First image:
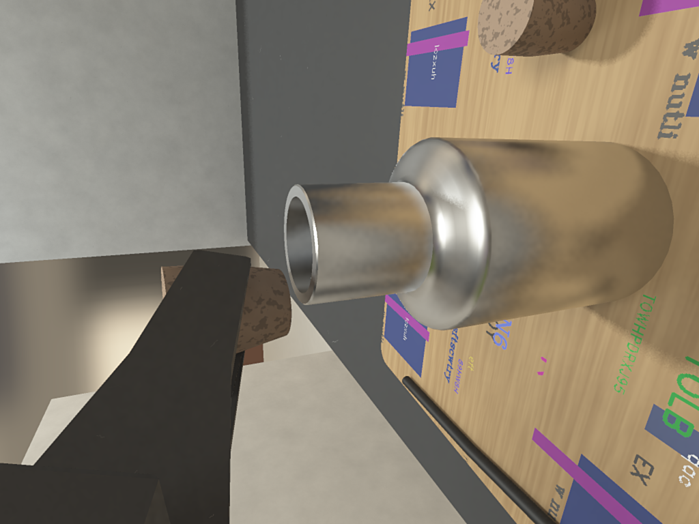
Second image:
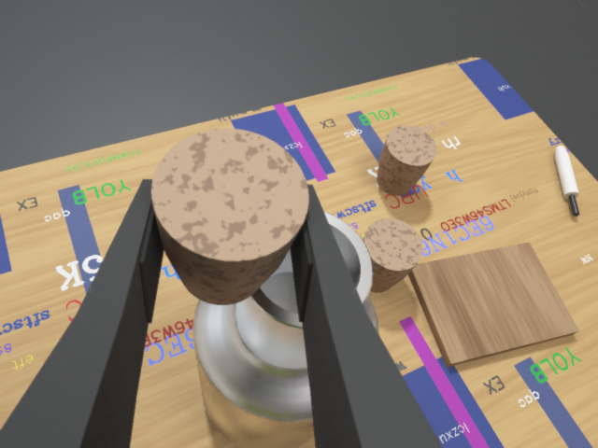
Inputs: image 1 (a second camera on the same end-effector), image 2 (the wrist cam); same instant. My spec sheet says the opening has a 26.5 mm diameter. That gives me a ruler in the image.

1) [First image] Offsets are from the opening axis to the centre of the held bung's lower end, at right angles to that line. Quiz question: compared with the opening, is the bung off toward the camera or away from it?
Away from it

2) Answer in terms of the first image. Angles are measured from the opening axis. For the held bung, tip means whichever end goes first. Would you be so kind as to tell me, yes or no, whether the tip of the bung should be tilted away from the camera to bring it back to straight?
No

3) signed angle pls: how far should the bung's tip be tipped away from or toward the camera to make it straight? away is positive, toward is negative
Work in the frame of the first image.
-4°

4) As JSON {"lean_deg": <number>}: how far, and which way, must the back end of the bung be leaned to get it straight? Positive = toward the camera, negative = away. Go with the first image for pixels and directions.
{"lean_deg": -4}

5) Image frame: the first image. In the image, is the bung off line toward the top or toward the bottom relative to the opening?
Toward the bottom

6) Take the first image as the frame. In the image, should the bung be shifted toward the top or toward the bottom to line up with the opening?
Toward the top
